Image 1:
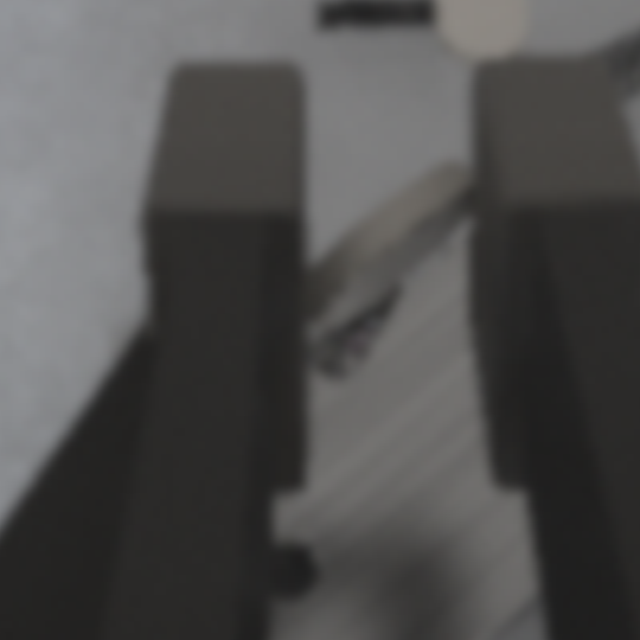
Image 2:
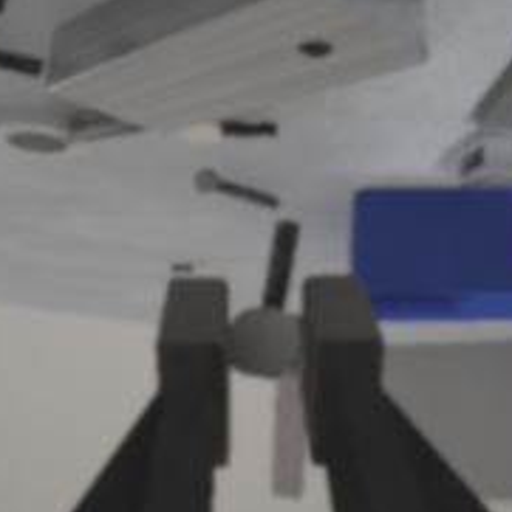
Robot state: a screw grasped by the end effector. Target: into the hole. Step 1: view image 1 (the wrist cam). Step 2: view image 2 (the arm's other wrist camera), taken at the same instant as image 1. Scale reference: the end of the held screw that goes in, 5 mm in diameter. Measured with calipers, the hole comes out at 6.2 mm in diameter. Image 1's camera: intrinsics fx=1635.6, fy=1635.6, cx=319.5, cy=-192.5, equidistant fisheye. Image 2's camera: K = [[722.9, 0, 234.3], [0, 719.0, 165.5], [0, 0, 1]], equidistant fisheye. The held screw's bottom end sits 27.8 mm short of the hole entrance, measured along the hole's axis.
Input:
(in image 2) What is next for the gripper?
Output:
Tilt the screw's back end 9° to the right, pivoting on its tip. Shift the screw 4.2 mm to the right and 11.4 mm nearer to the camera. Then guide it straight in.

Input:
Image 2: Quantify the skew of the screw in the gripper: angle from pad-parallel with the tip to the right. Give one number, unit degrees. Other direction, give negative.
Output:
12
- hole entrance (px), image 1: (288, 569)
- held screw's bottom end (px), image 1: (335, 356)
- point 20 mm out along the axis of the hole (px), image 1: (293, 510)
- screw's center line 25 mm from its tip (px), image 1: (401, 224)
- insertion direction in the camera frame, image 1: [-0.04, 0.67, 0.74]
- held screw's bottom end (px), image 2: (288, 222)
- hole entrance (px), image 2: (315, 49)
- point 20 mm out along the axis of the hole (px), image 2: (315, 160)
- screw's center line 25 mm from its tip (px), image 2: (262, 363)
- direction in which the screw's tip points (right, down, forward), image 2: [0.19, -0.94, 0.27]
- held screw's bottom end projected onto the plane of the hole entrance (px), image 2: (291, 76)
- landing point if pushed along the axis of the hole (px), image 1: (322, 461)

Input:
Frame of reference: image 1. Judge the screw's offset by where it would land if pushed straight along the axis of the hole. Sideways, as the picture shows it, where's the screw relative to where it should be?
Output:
Too far right

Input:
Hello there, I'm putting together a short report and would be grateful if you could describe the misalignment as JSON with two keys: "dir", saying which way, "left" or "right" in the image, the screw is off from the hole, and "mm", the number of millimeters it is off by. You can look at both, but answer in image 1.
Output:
{"dir": "right", "mm": 2.2}
